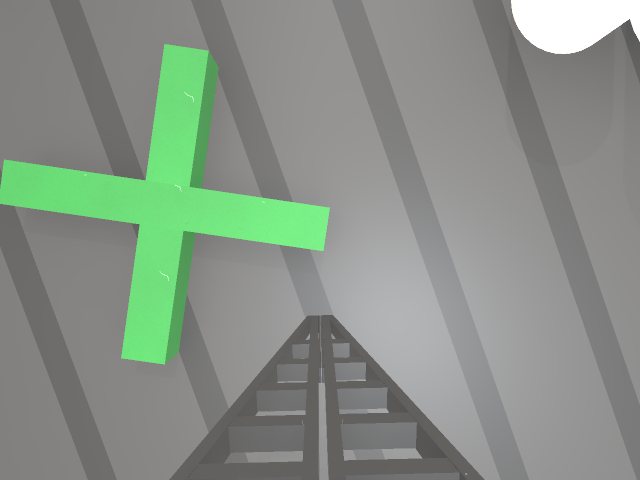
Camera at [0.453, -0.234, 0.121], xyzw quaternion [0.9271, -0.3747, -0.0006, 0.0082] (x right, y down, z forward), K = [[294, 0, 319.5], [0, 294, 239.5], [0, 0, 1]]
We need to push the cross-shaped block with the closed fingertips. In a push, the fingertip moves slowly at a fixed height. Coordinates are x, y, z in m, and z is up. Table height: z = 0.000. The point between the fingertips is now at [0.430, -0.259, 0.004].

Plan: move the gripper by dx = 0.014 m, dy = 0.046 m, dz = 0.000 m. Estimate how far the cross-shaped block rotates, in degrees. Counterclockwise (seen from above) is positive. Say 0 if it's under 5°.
12

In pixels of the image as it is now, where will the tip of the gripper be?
[263, 212]

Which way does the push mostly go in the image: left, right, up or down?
up
